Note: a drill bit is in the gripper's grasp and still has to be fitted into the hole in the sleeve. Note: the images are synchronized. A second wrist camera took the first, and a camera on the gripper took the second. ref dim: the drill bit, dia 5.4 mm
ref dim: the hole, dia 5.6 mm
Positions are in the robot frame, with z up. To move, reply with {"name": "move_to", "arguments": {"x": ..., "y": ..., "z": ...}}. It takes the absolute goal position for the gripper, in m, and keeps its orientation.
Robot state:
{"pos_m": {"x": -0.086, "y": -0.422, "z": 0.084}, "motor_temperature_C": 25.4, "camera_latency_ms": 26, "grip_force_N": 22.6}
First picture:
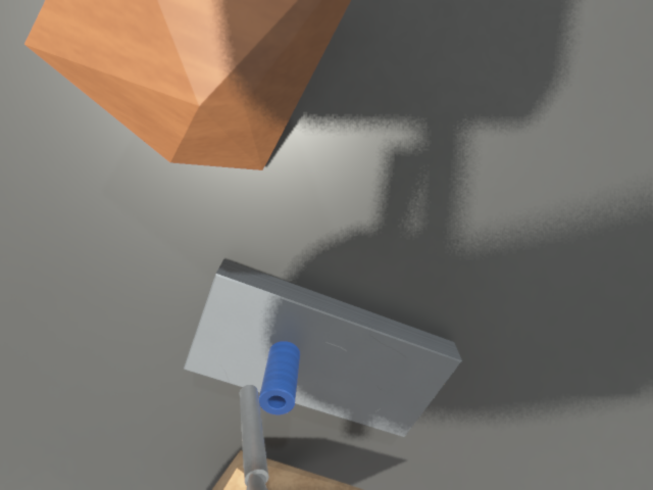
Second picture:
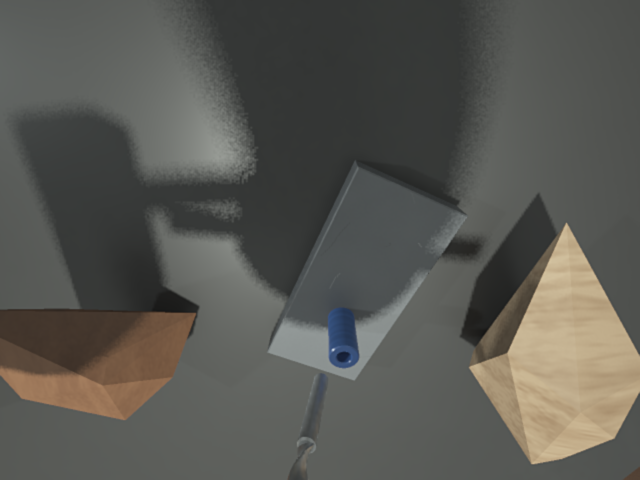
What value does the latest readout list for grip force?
22.6 N

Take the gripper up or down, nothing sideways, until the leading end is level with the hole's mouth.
{"name": "move_to", "arguments": {"x": -0.086, "y": -0.422, "z": 0.081}}
